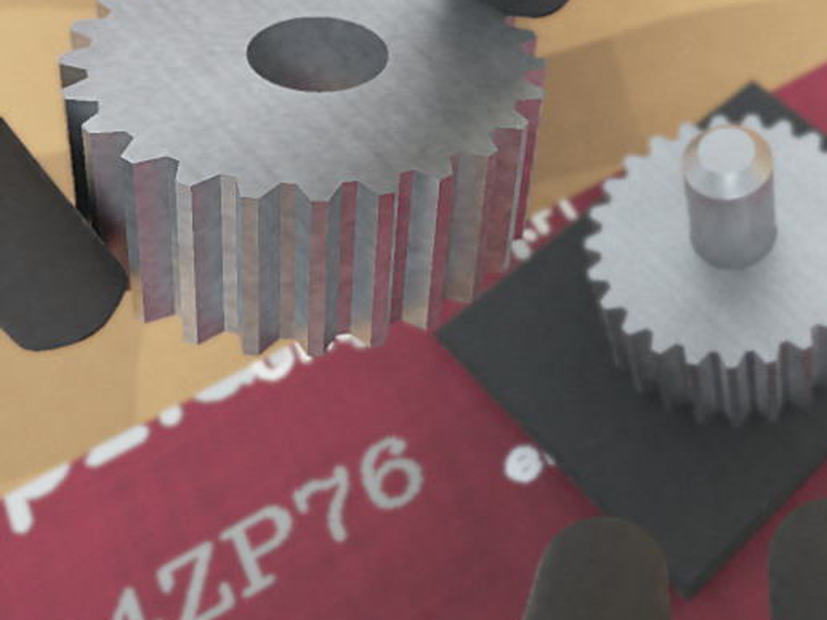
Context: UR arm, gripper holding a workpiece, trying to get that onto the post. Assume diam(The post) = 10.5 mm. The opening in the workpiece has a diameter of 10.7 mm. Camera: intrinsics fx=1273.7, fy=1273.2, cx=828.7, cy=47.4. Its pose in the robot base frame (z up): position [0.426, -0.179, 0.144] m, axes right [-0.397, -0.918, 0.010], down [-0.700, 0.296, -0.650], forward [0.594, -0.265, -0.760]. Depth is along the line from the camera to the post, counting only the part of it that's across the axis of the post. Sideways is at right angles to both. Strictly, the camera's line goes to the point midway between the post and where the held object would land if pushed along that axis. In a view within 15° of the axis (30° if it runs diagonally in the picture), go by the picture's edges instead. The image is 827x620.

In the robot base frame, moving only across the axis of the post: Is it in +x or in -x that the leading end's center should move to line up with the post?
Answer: +x
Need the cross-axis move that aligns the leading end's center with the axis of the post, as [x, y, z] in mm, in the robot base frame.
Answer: [7.4, -39.7, 0.0]
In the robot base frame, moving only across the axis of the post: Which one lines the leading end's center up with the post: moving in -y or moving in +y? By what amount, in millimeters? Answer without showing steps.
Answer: -y, 40 mm
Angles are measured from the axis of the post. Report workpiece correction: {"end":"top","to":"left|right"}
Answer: {"end":"top","to":"left"}
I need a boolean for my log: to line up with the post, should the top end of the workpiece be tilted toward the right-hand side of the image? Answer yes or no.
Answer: no
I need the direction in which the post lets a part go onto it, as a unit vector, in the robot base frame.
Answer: [0.00, 0.00, -1.00]
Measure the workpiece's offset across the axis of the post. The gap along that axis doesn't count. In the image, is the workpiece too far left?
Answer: Yes
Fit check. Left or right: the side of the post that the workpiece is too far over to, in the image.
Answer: Left
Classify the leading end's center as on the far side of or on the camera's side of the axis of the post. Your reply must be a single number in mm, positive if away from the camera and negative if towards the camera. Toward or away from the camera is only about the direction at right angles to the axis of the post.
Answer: -10
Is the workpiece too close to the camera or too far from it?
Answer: Too close
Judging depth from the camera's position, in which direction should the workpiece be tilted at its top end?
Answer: Toward the camera's position
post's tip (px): (726, 150)
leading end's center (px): (315, 200)
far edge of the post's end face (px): (718, 129)
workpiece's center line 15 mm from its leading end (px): (318, 59)
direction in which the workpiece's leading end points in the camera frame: [-0.23, 0.82, 0.52]
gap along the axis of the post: 23 mm
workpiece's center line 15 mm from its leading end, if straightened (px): (258, 93)
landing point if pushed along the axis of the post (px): (383, 330)
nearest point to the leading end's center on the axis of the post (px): (714, 11)
